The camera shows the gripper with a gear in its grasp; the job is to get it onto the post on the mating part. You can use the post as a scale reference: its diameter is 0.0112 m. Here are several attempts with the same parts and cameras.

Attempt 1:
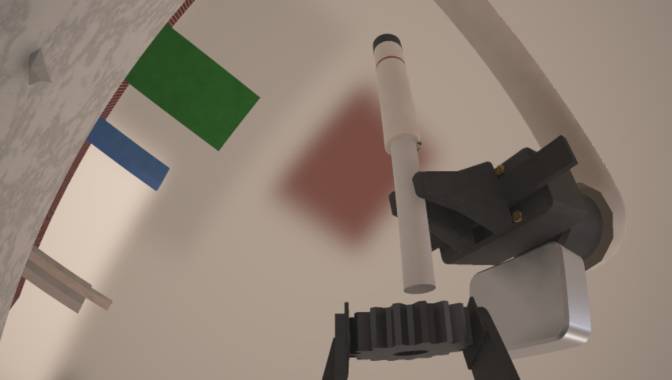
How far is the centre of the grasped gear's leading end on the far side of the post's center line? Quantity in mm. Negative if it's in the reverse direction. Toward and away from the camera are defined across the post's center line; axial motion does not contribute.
-1.1
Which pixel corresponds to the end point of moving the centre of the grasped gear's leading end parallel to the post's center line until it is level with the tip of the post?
(406, 289)
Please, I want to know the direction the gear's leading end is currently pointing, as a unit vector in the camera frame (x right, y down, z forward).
[0.00, -0.83, 0.56]
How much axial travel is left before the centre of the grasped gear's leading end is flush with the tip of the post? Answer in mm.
9.9 mm

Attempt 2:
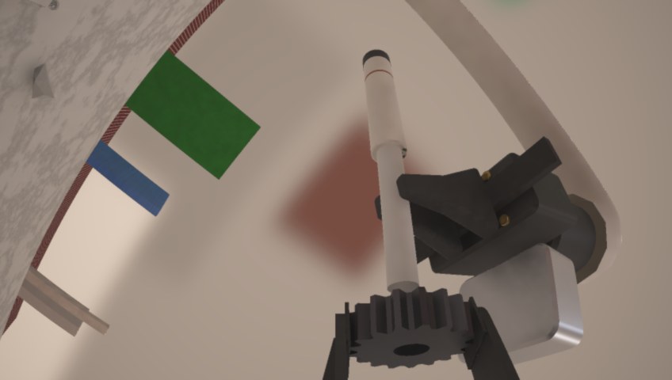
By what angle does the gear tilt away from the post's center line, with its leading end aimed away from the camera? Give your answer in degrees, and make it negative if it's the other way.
6
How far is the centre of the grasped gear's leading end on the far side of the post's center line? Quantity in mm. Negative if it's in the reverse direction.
1.4
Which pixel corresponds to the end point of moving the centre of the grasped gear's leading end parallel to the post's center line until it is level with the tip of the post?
(406, 288)
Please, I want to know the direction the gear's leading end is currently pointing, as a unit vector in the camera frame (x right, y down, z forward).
[0.03, -0.70, 0.71]
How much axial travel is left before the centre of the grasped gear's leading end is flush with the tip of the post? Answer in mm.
10.1 mm

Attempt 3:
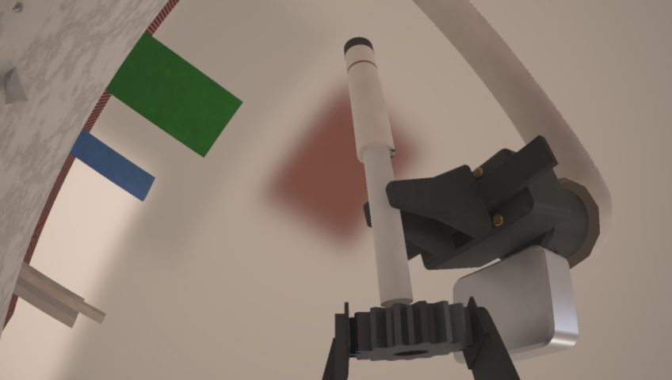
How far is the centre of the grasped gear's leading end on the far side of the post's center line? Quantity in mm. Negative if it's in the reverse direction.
0.7
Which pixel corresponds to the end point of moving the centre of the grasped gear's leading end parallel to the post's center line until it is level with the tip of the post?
(406, 302)
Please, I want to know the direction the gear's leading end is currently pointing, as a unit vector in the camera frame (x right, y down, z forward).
[0.00, -0.83, 0.56]
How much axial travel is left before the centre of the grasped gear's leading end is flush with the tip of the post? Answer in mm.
5.4 mm

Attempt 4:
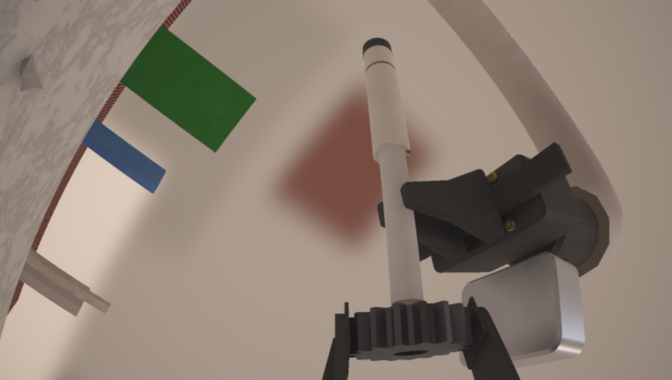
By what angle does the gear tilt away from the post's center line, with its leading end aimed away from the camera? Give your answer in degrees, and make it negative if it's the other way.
0
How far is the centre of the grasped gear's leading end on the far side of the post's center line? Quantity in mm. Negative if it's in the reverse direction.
0.0
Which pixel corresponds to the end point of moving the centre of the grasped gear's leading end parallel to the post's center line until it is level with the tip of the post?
(407, 303)
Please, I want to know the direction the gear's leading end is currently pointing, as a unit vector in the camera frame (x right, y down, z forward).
[0.00, -0.83, 0.56]
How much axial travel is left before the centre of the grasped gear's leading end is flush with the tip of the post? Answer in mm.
4.9 mm

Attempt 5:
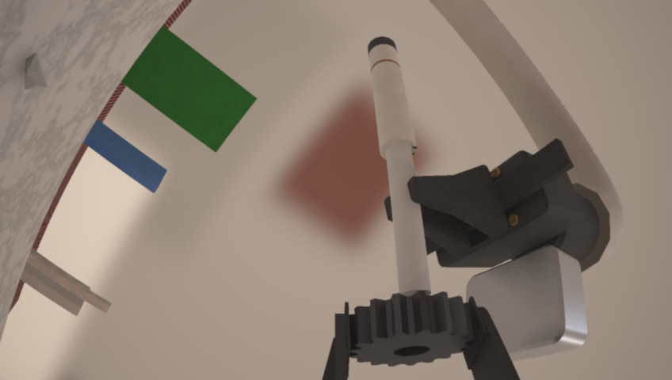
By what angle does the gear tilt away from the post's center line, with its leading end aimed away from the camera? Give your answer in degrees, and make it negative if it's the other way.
8
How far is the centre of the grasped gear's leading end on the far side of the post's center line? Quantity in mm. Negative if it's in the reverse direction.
-1.9
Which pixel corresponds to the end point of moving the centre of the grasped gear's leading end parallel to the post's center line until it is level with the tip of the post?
(406, 293)
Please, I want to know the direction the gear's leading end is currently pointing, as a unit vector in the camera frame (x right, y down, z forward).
[0.01, -0.75, 0.67]
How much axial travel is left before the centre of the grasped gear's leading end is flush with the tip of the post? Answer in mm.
8.1 mm

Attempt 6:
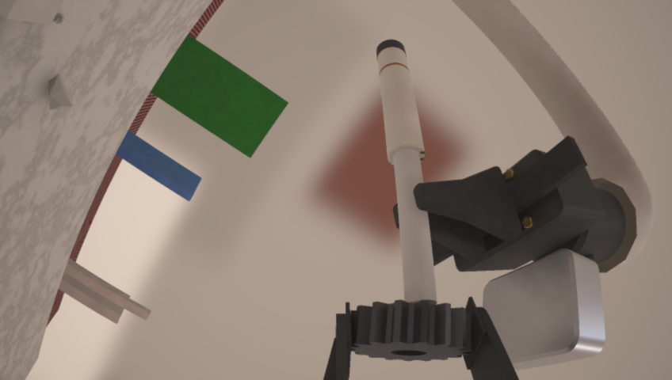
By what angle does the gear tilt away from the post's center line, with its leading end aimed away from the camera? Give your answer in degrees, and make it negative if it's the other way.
1
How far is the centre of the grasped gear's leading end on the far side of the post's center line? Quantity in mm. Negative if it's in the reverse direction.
-1.4
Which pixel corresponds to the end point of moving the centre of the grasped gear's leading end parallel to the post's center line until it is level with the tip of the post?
(409, 304)
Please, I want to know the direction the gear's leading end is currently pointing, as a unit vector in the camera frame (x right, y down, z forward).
[0.12, -0.82, 0.56]
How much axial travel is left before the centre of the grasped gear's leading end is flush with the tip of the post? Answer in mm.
4.7 mm

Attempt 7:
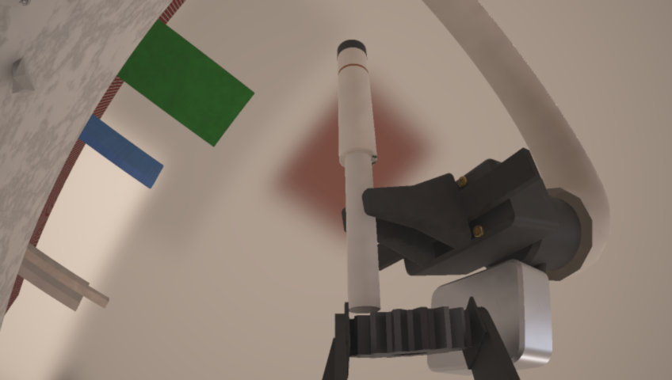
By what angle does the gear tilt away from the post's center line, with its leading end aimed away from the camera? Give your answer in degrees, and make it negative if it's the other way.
-4
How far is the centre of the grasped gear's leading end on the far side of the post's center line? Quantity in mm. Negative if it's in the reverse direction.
-1.5
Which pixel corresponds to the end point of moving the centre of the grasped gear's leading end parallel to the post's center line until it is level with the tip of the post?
(407, 306)
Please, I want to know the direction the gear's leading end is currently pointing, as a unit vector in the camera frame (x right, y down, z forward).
[0.00, -0.87, 0.49]
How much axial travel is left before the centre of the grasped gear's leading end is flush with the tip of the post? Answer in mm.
4.2 mm
